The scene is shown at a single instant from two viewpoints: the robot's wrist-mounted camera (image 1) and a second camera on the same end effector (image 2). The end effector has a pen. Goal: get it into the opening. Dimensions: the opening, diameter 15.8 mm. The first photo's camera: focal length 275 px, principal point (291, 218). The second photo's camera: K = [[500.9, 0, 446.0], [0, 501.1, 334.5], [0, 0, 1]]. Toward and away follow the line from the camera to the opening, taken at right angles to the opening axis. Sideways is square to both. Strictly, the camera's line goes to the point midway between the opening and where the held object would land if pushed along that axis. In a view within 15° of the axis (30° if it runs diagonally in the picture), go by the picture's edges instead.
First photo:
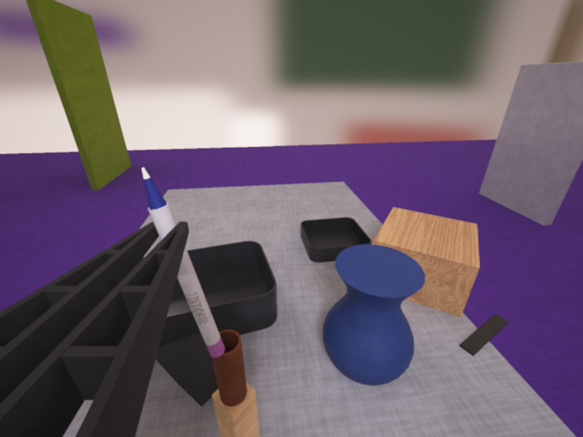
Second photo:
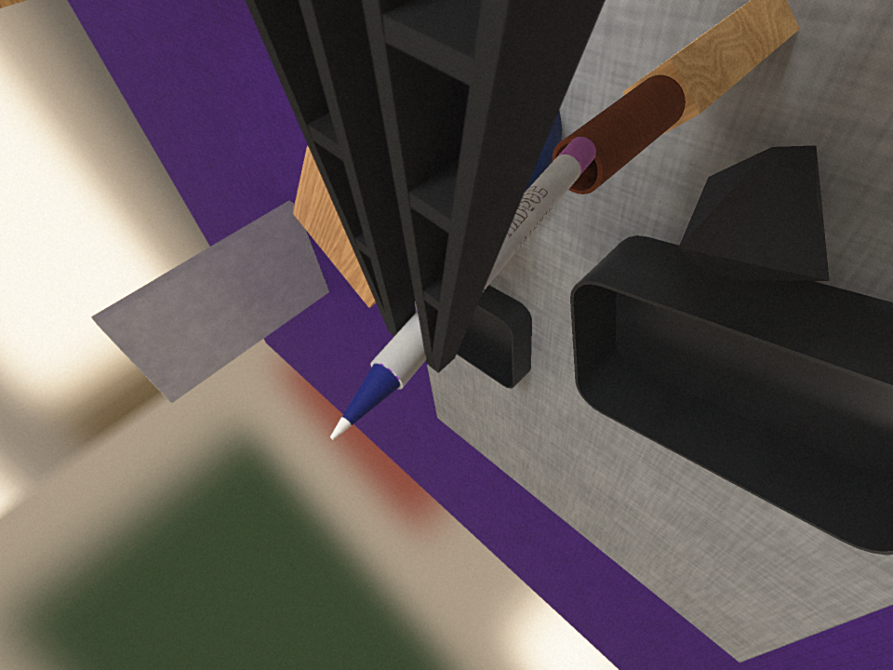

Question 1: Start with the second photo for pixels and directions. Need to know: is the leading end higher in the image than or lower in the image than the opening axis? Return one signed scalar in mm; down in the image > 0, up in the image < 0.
-3.1
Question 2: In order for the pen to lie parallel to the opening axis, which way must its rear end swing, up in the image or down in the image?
up
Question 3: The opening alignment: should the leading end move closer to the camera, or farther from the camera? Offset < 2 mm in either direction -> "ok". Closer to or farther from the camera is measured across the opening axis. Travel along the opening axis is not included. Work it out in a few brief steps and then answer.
The second photo: leading end at (584, 148), opening at (575, 167)
The first photo: leading end at (218, 352), opening at (225, 341)
Let g be the gap along the axis, d the offset away from the second photo's camera, and s the offset downward in the second photo
s ≈ -3.1 mm
In the second photo it looks -4.9 mm out along the axis: 0.68 g + 0.73 d + 0.01 s = -4.9
In the first photo it looks -5.1 mm across the axis (right is positive): 0.78 d - 0.62 s = -5.1
Solving: g = 2.5 mm, d = -9.0 mm
Final answer: farther
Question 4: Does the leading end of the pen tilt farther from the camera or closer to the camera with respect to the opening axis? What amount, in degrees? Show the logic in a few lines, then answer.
Leading end at (584, 148)
50 mm back along its center line: (496, 249)
If it were straight, that would be at (471, 234)
The difference has a component of 8.7 px closer to the camera
At about 2.26 px/mm, that's 8.7 / 2.26 = 3.8 mm
Its rear end leans asin(3.8 / 50) = 4° that way, so its leading end points farther from the camera
Final answer: 4° farther
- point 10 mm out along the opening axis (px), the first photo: (223, 330)
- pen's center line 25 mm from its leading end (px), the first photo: (205, 321)
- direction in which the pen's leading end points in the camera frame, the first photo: [0.16, 0.89, 0.44]
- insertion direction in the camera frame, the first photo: [0.00, 0.89, 0.45]
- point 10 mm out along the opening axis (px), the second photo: (556, 182)
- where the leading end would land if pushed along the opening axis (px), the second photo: (588, 144)
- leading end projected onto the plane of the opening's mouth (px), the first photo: (218, 355)
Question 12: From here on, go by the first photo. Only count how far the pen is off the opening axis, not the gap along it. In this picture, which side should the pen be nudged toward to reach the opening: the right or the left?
It should be nudged toward the right.
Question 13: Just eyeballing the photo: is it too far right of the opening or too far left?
It's too far left.
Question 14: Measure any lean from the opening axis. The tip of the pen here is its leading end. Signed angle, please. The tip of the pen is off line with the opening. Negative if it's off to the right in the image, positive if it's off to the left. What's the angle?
-8°
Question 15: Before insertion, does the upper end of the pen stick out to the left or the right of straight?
left
